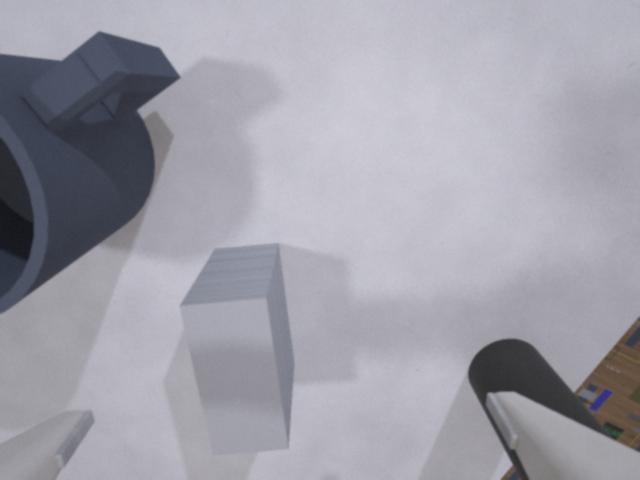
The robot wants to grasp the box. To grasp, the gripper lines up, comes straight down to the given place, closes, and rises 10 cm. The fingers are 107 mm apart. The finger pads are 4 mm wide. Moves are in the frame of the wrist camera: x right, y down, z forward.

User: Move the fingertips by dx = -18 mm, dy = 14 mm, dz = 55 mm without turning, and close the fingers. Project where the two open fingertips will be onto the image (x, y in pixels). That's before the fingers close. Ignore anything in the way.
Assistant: (122, 395) and (389, 383)

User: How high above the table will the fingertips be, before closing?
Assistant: 44 mm

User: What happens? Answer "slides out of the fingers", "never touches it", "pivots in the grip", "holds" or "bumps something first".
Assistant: holds

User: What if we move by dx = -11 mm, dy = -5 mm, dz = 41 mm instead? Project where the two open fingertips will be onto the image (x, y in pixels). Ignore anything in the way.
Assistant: (121, 357) and (412, 344)

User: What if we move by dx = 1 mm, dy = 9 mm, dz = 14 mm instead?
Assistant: (121, 427) and (471, 412)

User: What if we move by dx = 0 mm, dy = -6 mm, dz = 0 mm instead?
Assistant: (94, 391) and (486, 374)
